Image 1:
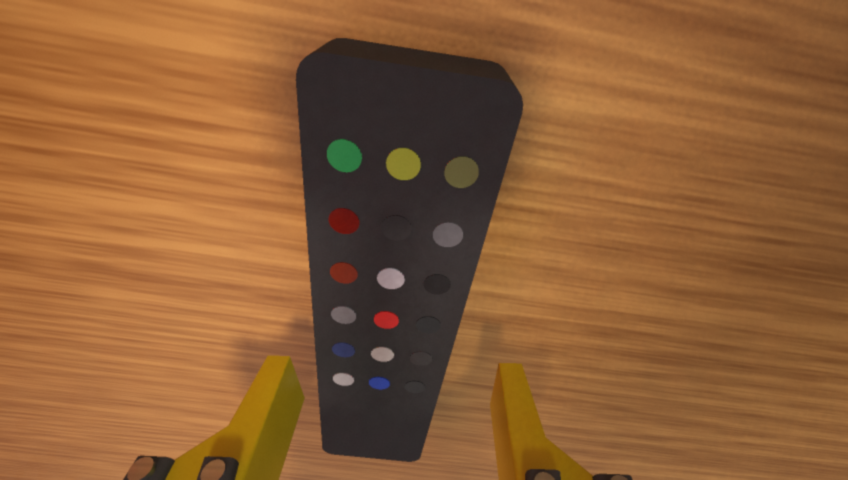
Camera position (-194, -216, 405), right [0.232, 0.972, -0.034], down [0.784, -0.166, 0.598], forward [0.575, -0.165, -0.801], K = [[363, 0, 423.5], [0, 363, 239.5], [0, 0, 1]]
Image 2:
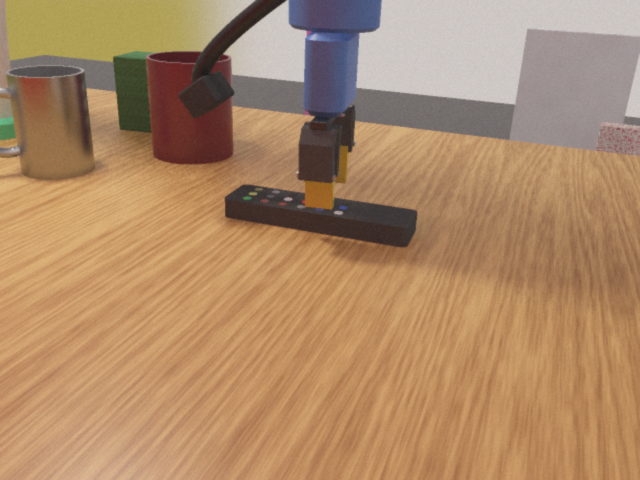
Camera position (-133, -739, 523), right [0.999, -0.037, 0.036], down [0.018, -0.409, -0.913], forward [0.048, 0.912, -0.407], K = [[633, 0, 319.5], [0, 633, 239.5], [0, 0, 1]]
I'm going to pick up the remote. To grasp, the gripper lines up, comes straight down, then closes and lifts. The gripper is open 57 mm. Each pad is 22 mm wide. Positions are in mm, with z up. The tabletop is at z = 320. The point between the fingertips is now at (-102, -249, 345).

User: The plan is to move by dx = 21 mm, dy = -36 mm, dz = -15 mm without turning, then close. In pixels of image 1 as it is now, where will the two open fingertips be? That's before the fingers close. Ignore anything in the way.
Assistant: (245, 382) and (397, 387)

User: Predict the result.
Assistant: A finger hits the remote on the way in.
